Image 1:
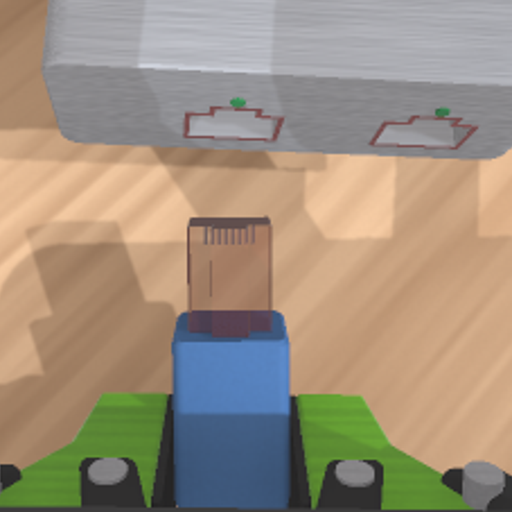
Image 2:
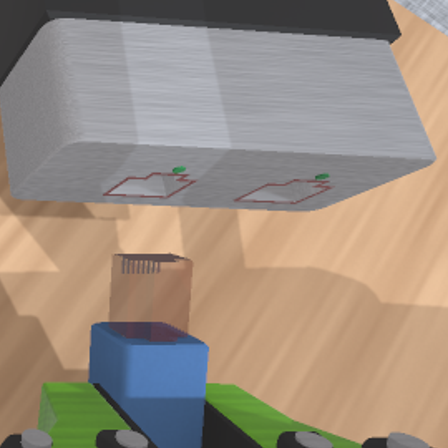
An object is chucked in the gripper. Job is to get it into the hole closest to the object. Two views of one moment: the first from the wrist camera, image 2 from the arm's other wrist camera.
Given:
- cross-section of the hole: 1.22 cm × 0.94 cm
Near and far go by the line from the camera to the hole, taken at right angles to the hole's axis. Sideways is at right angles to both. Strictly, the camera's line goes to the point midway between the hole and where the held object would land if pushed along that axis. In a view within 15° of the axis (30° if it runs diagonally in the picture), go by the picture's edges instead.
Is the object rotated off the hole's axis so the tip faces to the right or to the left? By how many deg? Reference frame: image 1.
Left, 1°
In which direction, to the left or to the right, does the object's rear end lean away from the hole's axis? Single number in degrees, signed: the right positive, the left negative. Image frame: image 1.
1
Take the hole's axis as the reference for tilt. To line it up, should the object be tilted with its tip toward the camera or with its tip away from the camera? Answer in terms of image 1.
Tilt it 28° with its tip away from the camera.
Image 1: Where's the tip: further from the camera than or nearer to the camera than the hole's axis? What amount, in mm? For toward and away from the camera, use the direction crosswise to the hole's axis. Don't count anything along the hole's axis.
Further, 3.1 mm
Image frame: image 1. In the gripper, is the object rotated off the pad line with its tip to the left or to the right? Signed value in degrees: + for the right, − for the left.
-1
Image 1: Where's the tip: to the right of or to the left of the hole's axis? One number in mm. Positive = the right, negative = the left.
-0.3
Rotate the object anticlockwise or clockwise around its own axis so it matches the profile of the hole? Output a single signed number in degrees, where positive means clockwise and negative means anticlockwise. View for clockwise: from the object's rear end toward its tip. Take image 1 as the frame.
5
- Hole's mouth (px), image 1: (232, 127)
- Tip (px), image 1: (229, 221)
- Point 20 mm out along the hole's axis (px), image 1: (230, 265)
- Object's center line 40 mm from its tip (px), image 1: (232, 490)
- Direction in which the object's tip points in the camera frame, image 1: [-0.01, -0.99, -0.12]
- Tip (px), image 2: (151, 256)
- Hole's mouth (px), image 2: (148, 187)
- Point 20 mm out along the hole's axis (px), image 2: (170, 289)
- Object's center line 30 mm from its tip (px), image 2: (142, 406)
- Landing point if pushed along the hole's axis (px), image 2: (138, 194)
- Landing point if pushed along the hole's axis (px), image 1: (230, 135)
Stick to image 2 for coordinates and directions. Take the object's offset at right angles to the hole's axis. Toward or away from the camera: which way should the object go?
Toward the camera
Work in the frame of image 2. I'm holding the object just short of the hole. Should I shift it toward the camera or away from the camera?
I should shift it toward the camera.
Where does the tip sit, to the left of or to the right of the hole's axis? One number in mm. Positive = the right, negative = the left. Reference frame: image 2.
-1.9
